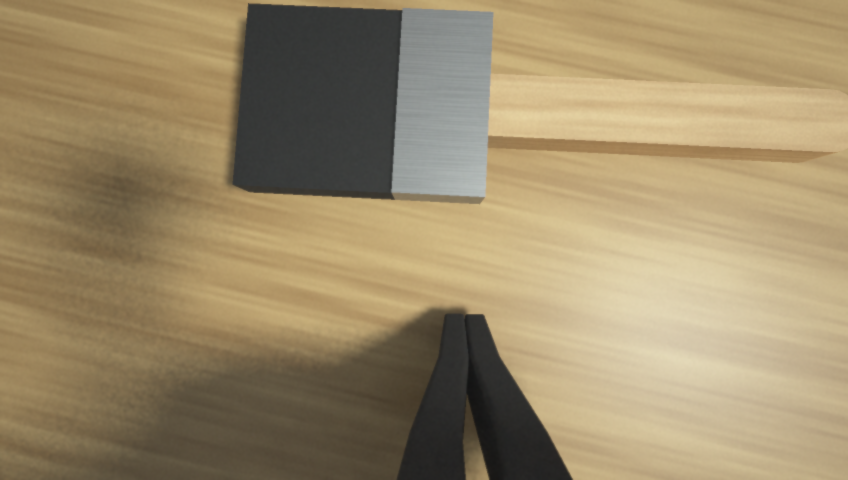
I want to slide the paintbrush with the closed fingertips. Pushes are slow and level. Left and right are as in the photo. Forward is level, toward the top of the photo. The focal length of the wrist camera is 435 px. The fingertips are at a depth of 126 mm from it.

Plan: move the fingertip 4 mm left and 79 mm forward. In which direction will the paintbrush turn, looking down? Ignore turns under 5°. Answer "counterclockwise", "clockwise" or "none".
clockwise

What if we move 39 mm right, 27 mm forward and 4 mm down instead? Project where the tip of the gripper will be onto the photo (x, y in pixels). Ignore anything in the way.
(589, 243)

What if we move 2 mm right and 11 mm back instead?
(471, 373)
